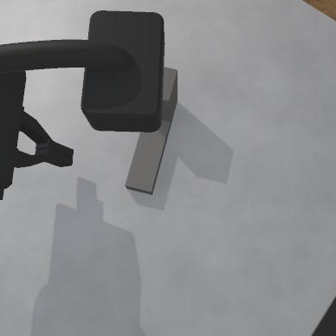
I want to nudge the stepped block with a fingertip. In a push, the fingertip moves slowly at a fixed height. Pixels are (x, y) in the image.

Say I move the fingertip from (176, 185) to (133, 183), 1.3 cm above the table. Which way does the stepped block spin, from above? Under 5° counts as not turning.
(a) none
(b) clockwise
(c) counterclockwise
b

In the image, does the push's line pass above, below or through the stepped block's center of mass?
Below it

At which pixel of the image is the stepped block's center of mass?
(156, 119)

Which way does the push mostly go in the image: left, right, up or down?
left
